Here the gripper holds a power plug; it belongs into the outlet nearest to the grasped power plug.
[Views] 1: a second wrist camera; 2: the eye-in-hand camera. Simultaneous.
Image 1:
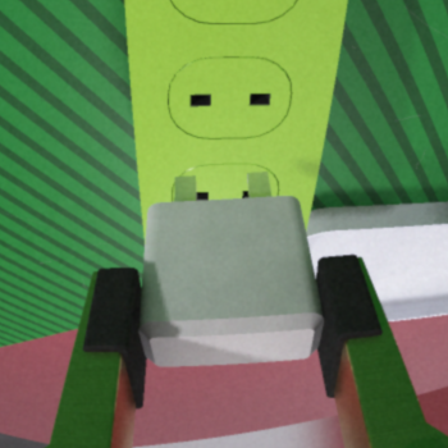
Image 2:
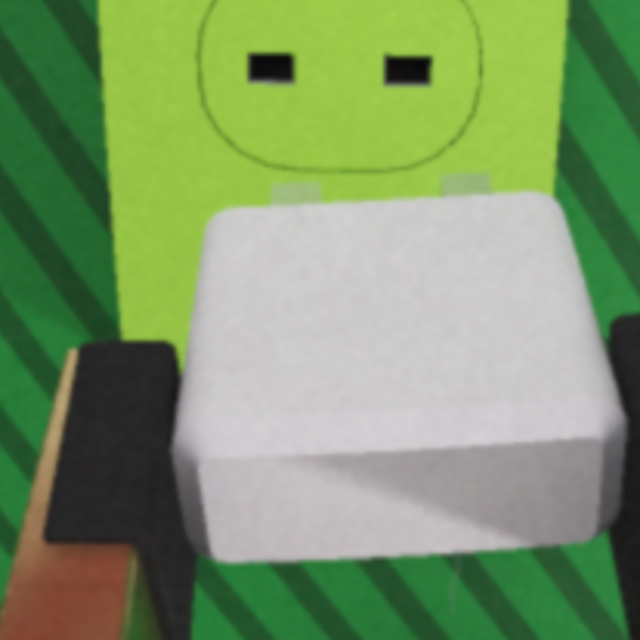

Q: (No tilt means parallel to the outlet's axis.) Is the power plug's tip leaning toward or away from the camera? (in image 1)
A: It's leaning away from the camera.
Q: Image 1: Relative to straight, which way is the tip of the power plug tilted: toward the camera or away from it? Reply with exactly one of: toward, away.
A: away
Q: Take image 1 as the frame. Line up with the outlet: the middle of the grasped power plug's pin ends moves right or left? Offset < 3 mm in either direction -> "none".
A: right
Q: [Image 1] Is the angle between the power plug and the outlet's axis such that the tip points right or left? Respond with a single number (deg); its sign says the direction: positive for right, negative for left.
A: 1
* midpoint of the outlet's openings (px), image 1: (230, 99)
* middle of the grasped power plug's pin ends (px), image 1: (221, 178)
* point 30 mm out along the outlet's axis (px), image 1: (238, 152)
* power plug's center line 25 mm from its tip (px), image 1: (225, 237)
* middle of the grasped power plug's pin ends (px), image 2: (380, 189)
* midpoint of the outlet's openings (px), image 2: (339, 69)
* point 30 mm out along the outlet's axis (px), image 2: (334, 151)
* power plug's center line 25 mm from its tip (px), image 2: (388, 294)
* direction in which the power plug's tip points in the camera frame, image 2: [0.00, -0.37, 0.93]
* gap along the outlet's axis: 41.8 mm
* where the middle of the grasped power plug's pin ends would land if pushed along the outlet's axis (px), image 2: (378, 69)
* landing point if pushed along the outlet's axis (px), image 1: (213, 100)
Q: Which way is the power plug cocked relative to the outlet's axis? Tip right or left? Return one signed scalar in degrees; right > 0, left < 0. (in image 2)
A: -2
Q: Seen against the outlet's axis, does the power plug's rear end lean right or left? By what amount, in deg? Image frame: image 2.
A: 2° right
